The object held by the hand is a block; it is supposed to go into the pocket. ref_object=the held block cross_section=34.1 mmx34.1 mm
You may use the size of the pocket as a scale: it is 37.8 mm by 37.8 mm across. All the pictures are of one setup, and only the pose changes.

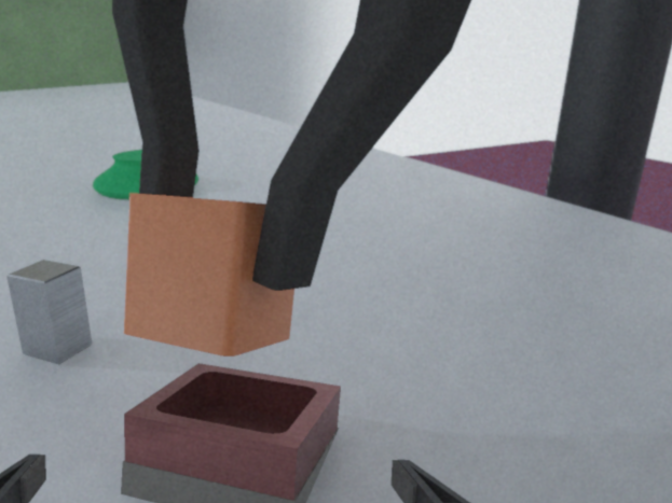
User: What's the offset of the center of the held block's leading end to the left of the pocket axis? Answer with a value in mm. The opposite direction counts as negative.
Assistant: 9.2
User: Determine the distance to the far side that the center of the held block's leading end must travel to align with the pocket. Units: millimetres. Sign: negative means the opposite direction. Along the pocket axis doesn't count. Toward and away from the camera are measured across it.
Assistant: 4.8
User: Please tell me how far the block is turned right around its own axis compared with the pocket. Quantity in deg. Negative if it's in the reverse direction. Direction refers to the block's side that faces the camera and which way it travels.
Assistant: -10
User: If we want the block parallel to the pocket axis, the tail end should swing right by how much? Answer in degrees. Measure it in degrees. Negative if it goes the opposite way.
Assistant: -3

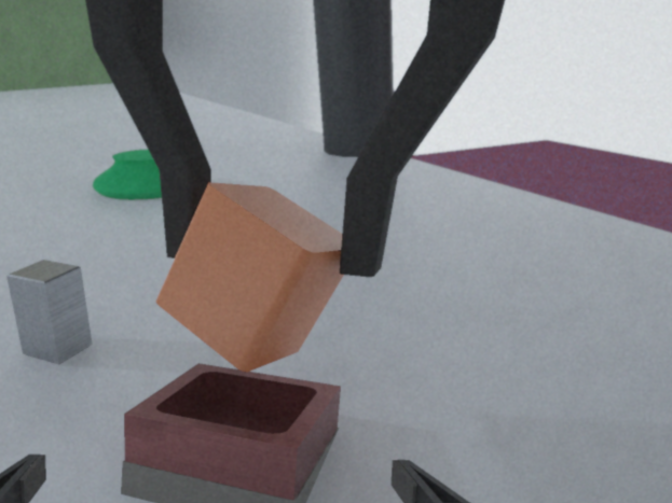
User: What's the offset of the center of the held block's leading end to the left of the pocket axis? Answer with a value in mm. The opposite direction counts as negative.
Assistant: 3.6
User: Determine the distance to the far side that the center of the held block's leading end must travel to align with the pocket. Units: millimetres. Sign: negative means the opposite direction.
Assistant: -6.5
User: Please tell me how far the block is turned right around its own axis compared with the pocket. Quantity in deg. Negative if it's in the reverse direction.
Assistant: -11
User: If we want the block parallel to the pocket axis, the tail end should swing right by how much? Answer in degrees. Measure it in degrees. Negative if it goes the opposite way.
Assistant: -23

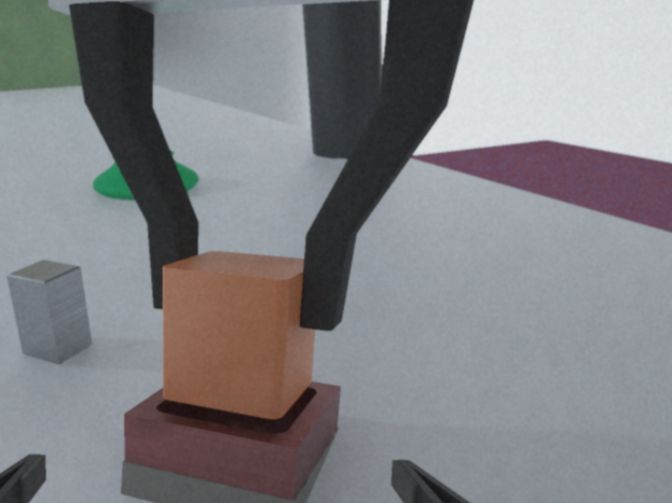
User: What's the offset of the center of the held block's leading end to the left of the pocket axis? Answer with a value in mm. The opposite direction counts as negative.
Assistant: 0.0
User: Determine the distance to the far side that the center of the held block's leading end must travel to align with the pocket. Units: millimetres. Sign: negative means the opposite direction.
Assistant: 0.0
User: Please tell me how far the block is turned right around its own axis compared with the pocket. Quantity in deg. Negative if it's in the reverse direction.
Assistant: 0
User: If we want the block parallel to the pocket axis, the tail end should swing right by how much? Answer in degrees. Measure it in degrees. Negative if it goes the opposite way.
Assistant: 0

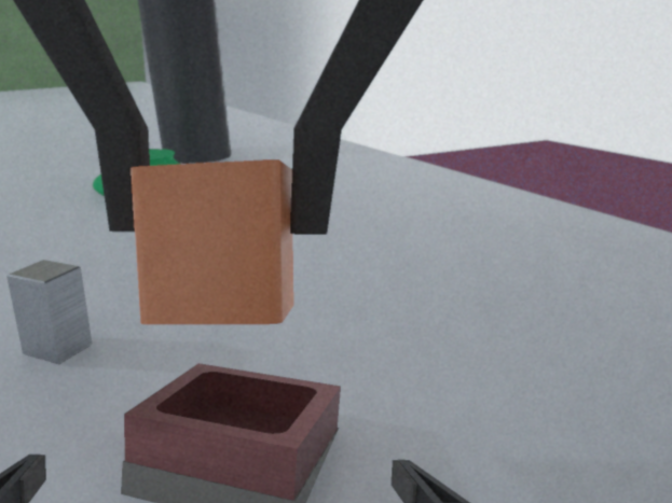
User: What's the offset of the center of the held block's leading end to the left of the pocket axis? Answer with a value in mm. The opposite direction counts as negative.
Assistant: 5.6
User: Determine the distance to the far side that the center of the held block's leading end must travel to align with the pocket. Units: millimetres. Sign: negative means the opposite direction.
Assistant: 12.2
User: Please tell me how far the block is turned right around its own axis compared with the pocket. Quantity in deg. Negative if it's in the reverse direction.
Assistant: 11
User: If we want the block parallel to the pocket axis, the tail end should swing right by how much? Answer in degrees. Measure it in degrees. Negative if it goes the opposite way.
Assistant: 4

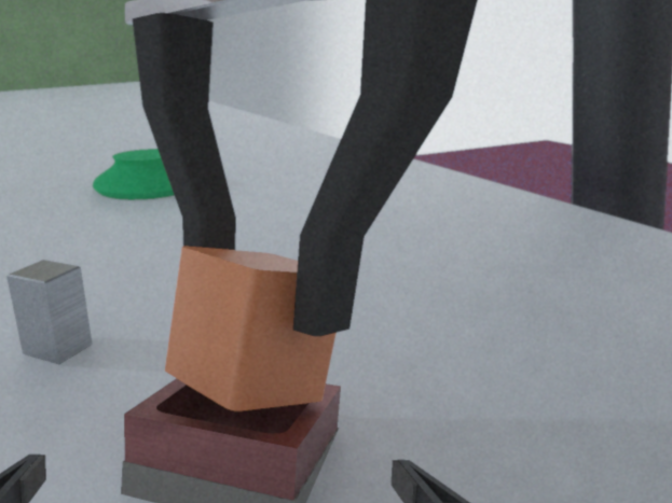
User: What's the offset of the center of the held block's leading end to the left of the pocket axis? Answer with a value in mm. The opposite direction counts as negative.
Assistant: -0.6
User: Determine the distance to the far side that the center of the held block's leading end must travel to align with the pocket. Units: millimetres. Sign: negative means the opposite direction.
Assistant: -0.3
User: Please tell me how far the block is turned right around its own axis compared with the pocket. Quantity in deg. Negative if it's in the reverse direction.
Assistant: -31
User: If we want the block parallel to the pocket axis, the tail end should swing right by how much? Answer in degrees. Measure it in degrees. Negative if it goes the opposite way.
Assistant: -7

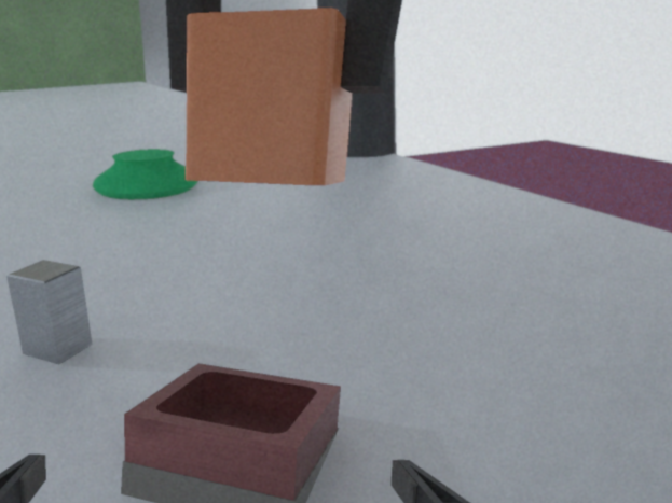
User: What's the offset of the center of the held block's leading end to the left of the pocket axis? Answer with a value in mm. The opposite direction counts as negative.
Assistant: -5.3
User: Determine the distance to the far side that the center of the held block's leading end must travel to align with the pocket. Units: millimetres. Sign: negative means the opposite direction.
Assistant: 1.7
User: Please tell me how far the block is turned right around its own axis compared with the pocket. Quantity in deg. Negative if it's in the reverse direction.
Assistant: 3
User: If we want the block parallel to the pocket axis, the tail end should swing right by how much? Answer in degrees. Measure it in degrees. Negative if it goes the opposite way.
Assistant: 0

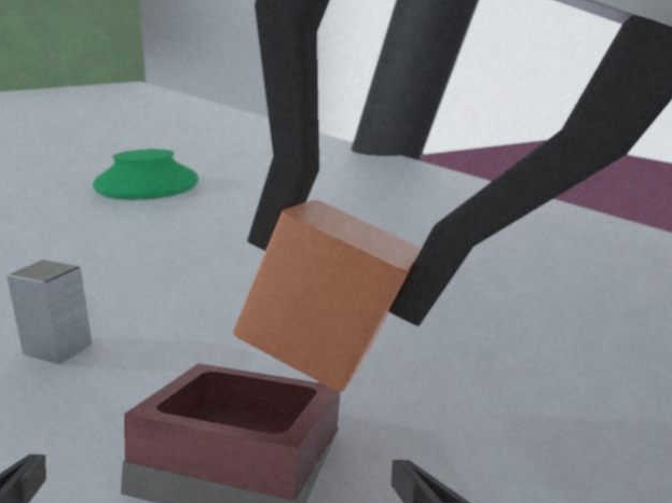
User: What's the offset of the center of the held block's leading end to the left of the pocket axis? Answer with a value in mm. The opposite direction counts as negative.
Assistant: -17.0
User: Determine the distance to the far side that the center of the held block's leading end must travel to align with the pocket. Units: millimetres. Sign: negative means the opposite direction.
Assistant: -7.2
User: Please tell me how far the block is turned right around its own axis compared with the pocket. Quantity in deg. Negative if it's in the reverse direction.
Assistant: 0
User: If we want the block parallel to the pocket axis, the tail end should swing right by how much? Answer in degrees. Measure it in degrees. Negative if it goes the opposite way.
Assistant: -19

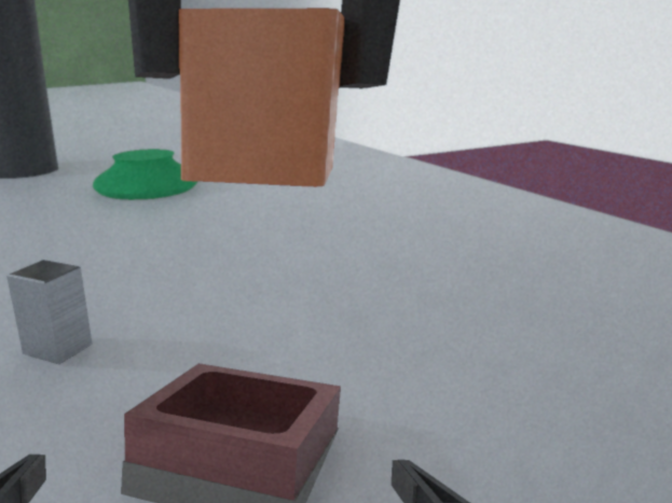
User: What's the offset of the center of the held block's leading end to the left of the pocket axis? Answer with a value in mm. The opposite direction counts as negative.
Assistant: -3.2
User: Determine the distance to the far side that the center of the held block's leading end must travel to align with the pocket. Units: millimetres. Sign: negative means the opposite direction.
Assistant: 2.1
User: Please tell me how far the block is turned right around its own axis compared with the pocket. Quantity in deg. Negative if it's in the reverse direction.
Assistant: 10
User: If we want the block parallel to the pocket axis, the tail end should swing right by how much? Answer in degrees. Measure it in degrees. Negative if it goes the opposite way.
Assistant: 0
